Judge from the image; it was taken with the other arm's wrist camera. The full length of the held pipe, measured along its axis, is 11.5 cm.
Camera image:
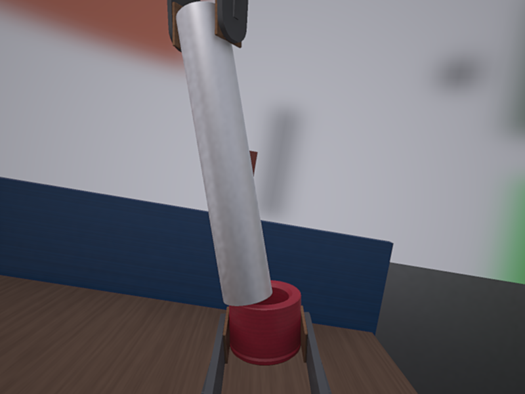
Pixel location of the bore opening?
(264, 292)
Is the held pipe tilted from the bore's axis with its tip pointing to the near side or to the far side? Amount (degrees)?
3.9 degrees to the near side
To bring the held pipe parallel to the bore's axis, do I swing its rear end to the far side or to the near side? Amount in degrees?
3.9 degrees to the near side
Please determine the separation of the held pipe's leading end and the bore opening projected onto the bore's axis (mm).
2.0
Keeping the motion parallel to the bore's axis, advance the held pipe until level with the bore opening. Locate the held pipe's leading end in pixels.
(248, 300)
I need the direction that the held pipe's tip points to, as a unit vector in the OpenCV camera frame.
[0.16, 0.99, 0.03]
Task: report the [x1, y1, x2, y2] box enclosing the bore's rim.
[240, 283, 289, 303]
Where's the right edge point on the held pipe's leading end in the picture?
(272, 291)
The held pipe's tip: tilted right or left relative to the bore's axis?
right
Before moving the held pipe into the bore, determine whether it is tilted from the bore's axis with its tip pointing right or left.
right
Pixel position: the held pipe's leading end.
(247, 295)
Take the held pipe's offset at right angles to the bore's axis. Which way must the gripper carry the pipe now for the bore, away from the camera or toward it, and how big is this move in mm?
Away from the camera, 7.4 mm.
